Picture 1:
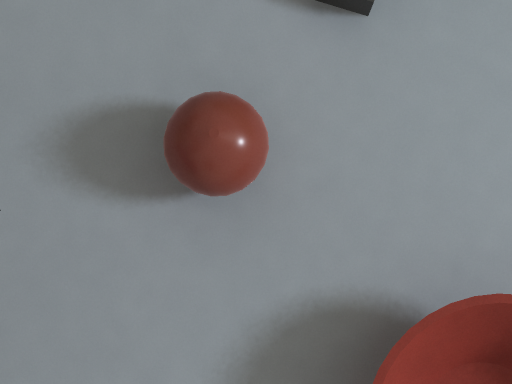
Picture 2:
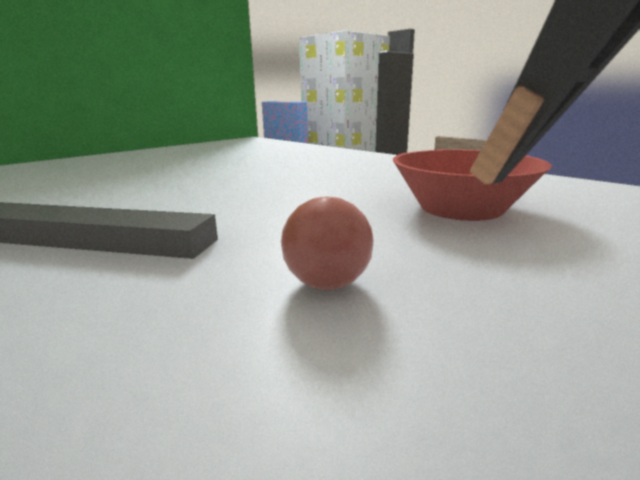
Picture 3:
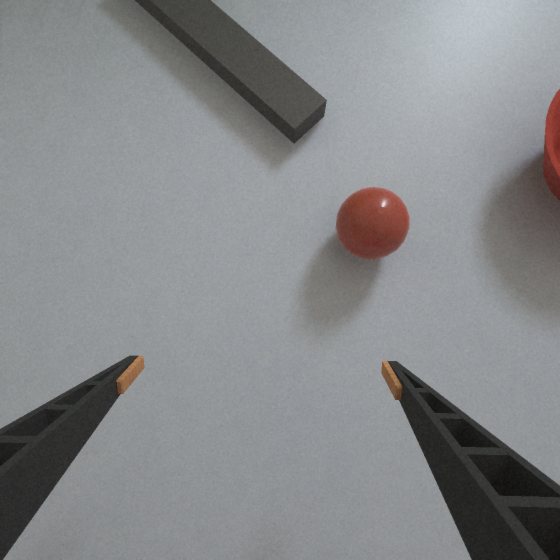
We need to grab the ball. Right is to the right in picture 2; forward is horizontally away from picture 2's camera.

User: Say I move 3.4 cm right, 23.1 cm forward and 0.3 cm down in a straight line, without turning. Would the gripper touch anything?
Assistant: No
